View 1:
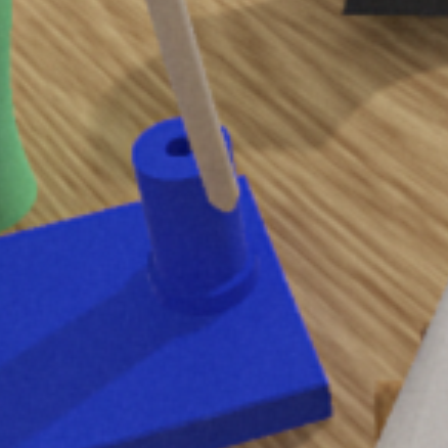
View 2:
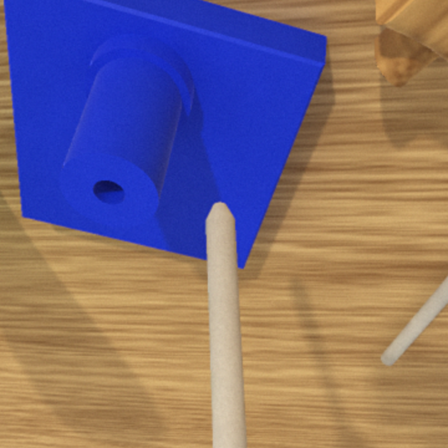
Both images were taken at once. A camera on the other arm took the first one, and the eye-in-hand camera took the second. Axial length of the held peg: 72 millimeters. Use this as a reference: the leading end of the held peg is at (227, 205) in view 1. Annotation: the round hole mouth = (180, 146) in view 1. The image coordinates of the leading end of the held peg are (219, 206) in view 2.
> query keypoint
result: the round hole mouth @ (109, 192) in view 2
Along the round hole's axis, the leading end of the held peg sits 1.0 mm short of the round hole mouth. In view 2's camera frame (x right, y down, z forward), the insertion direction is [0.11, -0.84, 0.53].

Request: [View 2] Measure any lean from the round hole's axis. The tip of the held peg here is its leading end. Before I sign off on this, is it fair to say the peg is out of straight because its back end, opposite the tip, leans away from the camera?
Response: Yes
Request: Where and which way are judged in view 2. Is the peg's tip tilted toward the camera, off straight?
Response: Yes.
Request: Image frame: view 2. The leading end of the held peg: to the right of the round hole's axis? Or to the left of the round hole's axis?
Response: Right
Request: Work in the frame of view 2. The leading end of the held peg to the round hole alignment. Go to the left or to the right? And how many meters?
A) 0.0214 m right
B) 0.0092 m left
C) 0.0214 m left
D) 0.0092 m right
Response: C
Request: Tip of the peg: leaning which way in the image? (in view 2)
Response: Left
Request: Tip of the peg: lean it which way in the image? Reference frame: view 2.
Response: Right
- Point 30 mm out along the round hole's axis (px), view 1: (158, 13)
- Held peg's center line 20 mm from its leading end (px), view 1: (204, 133)
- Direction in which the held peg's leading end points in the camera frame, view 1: [-0.01, 0.57, 0.82]
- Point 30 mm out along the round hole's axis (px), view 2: (71, 317)
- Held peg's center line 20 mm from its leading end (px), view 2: (223, 298)
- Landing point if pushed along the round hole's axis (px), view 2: (220, 202)
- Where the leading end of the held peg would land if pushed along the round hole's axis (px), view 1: (228, 210)
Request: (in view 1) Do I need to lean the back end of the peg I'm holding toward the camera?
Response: No.
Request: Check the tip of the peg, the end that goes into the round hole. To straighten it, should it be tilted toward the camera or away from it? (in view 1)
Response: Toward the camera
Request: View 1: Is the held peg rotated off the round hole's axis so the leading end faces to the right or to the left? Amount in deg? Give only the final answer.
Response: 5.6° right
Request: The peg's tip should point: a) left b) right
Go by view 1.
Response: a
